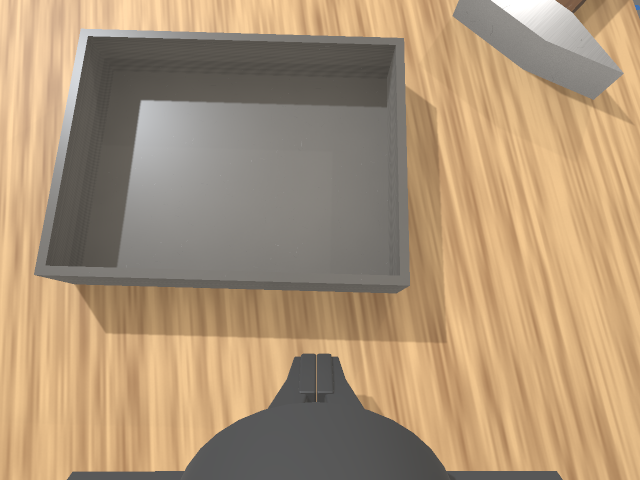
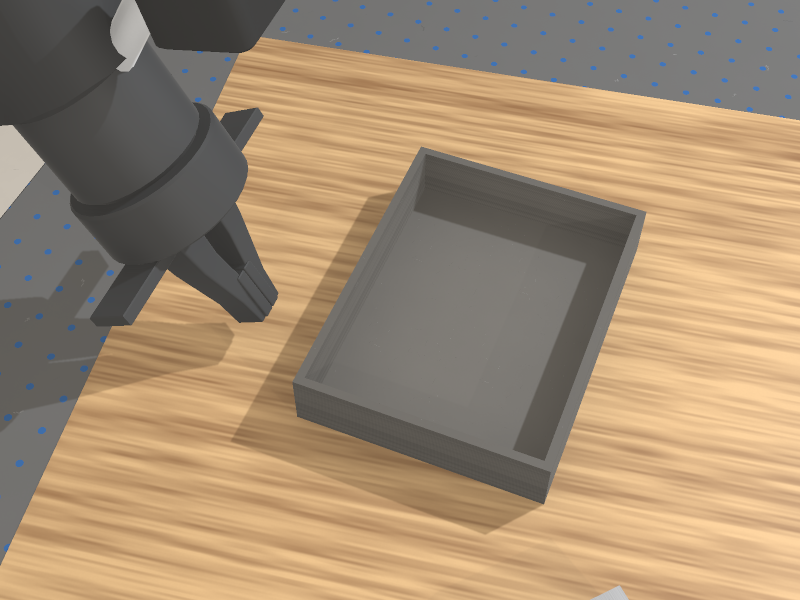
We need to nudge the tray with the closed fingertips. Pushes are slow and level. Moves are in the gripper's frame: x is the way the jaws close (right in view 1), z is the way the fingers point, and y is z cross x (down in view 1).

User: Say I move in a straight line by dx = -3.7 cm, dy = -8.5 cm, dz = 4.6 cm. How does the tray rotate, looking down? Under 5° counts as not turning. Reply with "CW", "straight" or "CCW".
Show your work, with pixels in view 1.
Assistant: The push goes from (316, 373) to (237, 156).
In view 1, it goes mostly up.
The center of mass is at (241, 166). Projected to the push's height, it's at (237, 157).
The push's line passes through the center of mass.
Pushing up, through the center of mass, slides it with almost no turn.
Answer: straight

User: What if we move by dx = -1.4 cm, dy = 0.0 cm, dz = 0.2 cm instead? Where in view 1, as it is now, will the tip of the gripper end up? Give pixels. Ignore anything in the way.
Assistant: (281, 369)

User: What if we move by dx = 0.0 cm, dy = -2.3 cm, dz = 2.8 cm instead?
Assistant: (315, 293)

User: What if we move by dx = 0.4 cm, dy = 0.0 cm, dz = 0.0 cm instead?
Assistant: (326, 373)

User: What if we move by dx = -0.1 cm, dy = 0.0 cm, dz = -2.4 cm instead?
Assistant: (314, 410)

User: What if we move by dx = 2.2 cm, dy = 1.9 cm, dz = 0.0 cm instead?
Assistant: (366, 413)
